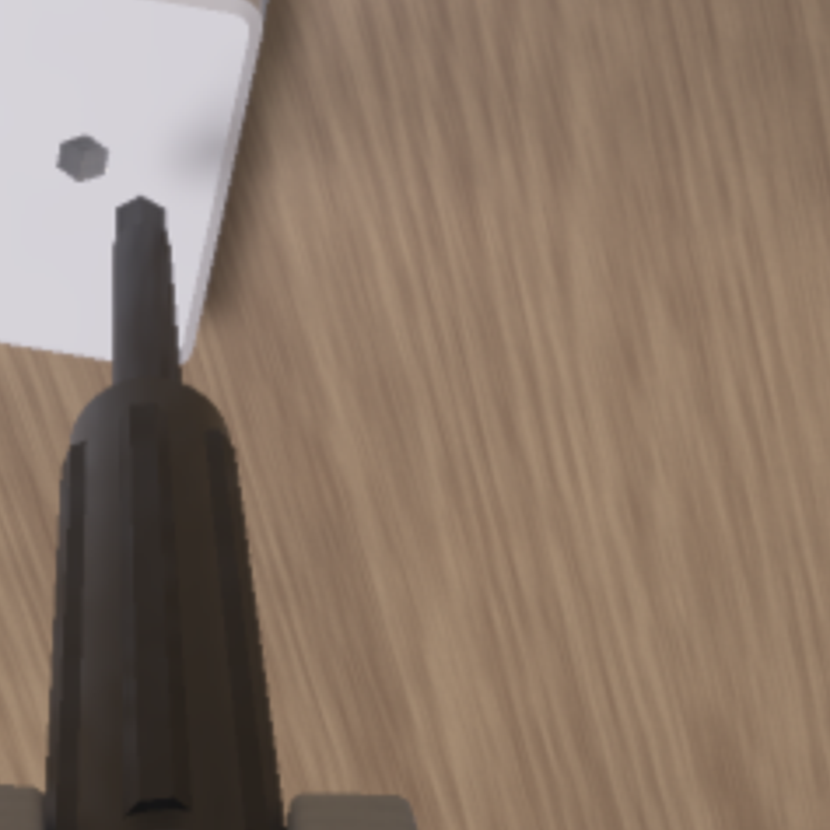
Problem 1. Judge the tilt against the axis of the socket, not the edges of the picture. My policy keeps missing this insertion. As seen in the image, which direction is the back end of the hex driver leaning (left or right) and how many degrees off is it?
Right, 2 degrees

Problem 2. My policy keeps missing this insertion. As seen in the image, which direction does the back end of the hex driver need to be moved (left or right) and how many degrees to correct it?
Left, 2 degrees

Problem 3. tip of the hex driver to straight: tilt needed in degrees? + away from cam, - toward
-12°

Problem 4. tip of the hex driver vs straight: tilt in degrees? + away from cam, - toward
+12°

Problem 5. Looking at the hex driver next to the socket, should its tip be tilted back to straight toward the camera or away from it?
Its tip should be tilted back toward the camera.

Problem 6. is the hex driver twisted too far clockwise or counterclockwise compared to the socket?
counterclockwise

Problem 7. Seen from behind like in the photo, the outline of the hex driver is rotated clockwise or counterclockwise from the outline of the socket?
counterclockwise

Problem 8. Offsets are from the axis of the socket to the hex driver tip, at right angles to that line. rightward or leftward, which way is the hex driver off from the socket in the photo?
rightward

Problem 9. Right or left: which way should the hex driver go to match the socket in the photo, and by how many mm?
Left, 7 mm
